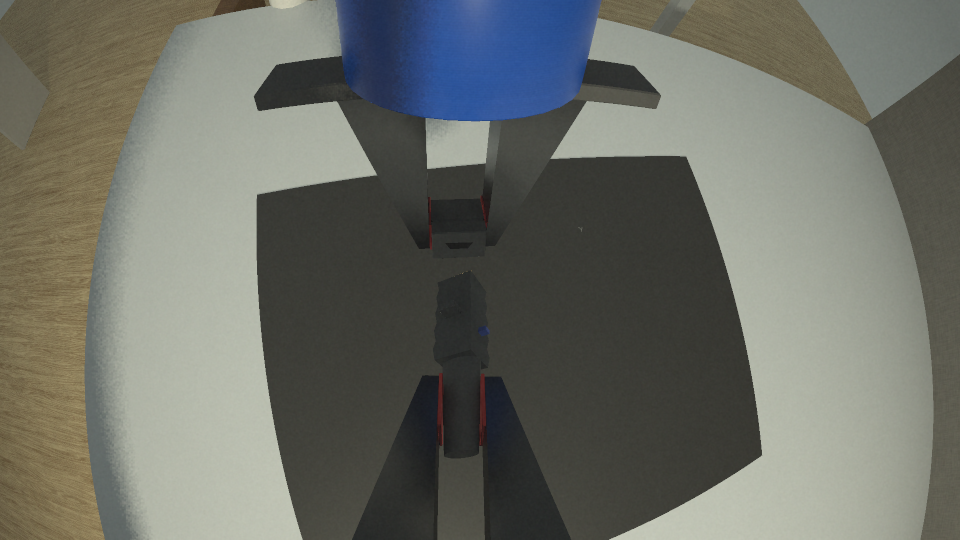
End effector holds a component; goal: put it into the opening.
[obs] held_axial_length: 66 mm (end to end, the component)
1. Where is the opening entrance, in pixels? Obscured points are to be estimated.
(459, 245)
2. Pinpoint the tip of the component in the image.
(462, 275)
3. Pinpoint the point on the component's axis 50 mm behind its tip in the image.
(461, 400)
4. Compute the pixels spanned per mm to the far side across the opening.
1.9
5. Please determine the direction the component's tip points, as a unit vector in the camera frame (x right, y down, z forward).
[-0.02, -0.69, 0.72]
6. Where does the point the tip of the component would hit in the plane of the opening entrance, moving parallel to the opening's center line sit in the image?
(459, 249)
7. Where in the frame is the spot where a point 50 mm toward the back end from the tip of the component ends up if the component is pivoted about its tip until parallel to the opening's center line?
(478, 399)
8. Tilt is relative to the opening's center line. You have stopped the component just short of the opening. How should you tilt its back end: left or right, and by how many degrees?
Right, 5°
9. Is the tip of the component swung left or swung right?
It's swung right.
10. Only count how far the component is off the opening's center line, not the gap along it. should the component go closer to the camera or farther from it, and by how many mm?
closer to the camera, 1.9 mm
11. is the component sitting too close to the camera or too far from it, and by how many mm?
too far from the camera, 1.9 mm
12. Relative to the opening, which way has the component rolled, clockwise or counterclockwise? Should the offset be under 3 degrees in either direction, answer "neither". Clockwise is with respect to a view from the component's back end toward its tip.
Counterclockwise
